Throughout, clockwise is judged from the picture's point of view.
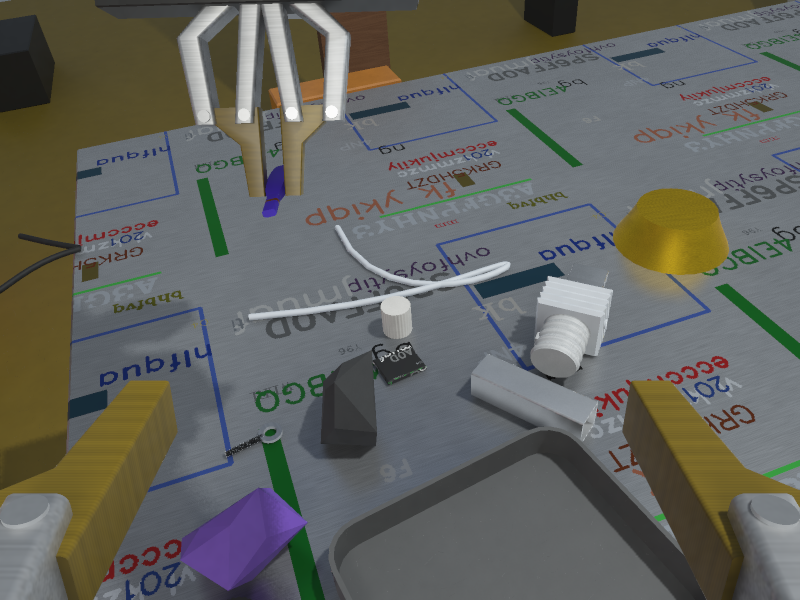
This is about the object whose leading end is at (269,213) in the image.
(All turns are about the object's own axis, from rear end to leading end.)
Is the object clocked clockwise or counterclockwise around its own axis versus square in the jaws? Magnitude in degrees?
12° counterclockwise

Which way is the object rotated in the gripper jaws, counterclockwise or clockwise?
counterclockwise
